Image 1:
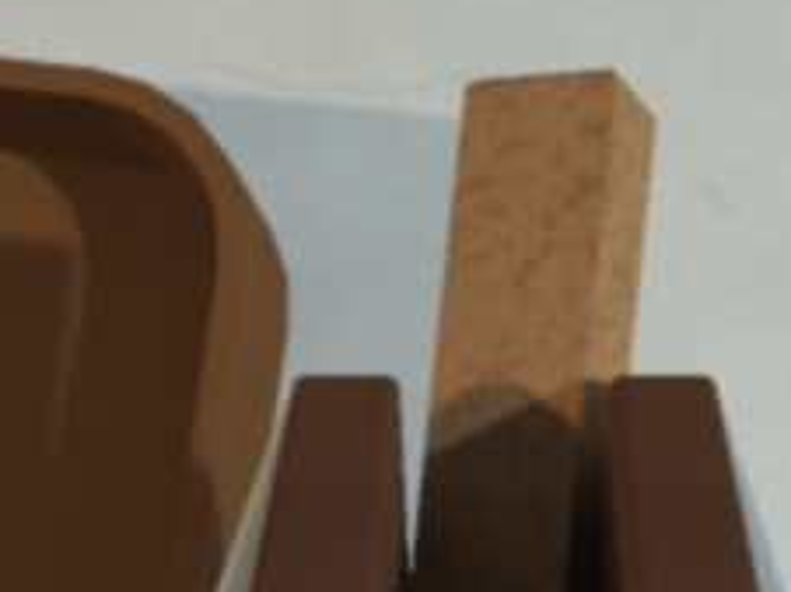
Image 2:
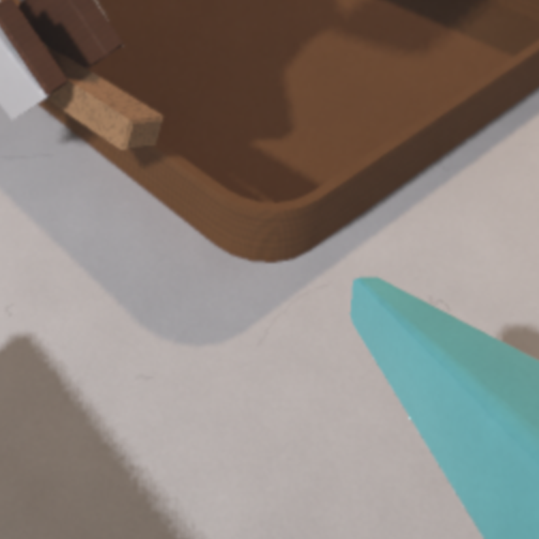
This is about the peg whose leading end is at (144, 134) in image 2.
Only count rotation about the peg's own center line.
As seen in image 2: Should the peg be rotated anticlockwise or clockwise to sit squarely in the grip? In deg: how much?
25.0 degrees anticlockwise
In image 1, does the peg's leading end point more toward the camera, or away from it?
Away
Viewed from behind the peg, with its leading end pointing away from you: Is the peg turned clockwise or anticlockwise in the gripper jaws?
Anticlockwise
